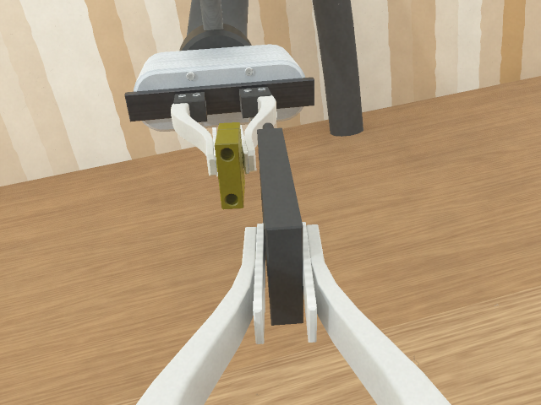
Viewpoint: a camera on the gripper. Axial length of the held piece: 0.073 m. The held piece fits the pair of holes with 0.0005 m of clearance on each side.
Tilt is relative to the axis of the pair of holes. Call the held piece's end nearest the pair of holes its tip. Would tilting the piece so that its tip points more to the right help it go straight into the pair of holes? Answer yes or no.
yes
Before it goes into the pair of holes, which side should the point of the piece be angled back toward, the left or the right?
It should be angled back toward the right.
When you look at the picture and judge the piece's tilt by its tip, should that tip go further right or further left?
The tip should go further right.
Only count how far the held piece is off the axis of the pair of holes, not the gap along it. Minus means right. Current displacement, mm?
-14.9 mm
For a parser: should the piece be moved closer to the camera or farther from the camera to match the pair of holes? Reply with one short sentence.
It should be moved farther from the camera.
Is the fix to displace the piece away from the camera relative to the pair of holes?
Yes
